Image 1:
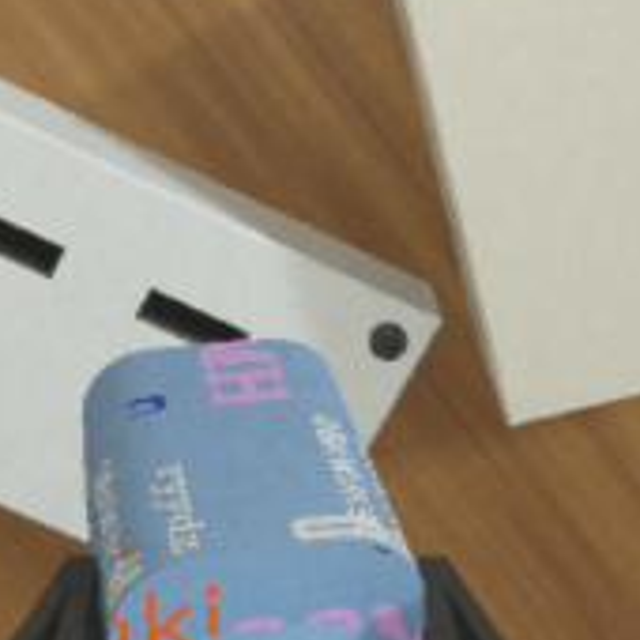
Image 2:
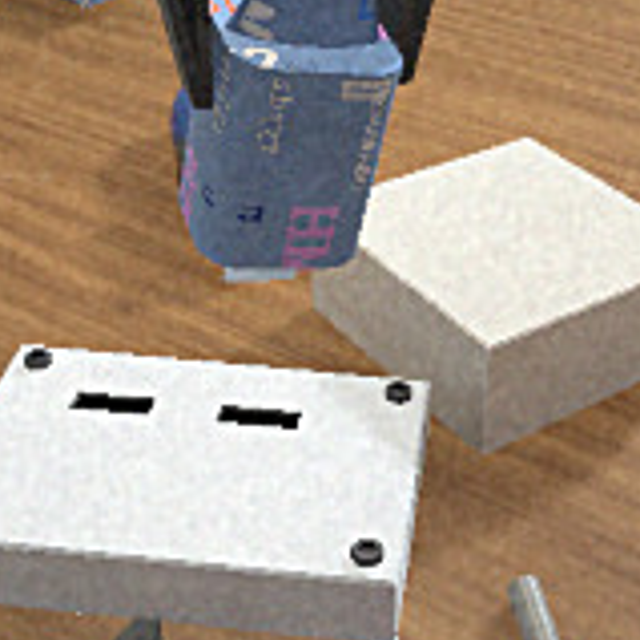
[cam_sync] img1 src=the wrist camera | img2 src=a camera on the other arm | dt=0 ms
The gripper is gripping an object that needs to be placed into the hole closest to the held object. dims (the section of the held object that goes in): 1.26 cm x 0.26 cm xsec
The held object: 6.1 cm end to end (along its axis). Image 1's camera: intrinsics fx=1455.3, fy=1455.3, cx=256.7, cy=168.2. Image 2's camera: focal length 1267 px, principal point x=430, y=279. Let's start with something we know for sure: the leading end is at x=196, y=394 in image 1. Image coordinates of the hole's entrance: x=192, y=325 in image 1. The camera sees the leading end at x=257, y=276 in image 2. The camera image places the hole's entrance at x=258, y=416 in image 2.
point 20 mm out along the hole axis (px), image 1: x=185, y=390
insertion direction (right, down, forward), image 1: [0.00, -0.29, 0.96]
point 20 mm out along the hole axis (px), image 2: x=254, y=327
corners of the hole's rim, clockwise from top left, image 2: x=223, y=406, x=298, y=413, x=294, y=427, x=218, y=420
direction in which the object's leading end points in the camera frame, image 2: [-0.23, 0.80, 0.56]
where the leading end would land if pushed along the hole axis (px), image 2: x=263, y=404
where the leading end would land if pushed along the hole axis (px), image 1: x=204, y=302

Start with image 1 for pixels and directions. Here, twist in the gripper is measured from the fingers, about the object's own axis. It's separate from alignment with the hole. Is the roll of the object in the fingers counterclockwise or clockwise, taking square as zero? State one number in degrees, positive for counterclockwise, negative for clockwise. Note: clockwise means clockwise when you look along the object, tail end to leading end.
-1

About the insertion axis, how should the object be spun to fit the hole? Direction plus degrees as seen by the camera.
CW 27°

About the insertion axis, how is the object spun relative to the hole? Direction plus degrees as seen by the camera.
CCW 27°

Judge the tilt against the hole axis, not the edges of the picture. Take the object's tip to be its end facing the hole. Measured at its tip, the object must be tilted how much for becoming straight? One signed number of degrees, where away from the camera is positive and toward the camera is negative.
+5°

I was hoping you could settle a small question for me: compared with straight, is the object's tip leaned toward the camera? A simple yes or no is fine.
Yes

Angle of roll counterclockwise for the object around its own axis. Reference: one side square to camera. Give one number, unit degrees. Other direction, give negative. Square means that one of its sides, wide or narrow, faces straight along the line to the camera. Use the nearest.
-12

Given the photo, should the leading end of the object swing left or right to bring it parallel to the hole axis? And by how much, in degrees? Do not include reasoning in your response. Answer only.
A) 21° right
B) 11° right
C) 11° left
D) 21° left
B

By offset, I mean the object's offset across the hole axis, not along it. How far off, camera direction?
4 mm too close to the camera.

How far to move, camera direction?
4 mm away from the camera.

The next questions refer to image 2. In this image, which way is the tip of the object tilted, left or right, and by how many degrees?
Left, 11 degrees

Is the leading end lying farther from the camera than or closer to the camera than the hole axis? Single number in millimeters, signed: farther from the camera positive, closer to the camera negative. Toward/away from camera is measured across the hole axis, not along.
4

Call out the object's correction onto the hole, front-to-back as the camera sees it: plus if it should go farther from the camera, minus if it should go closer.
-4 mm
